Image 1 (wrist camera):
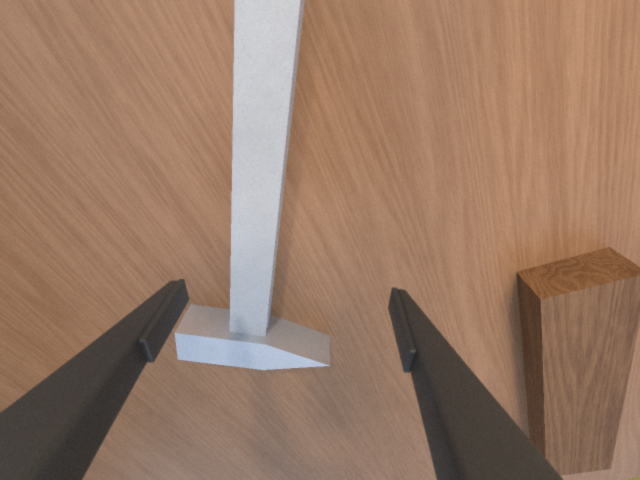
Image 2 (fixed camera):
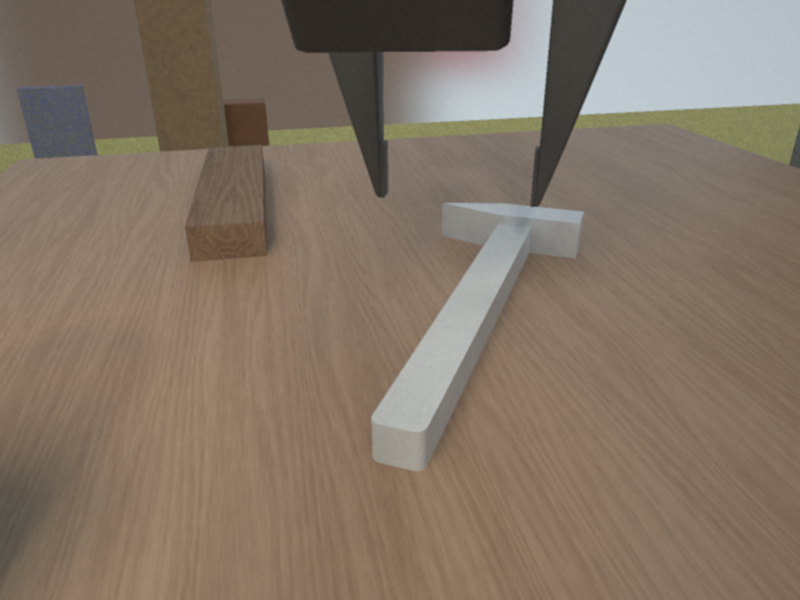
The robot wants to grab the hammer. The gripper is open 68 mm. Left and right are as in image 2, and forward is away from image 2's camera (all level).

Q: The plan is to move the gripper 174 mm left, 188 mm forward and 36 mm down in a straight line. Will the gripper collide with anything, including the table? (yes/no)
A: yes
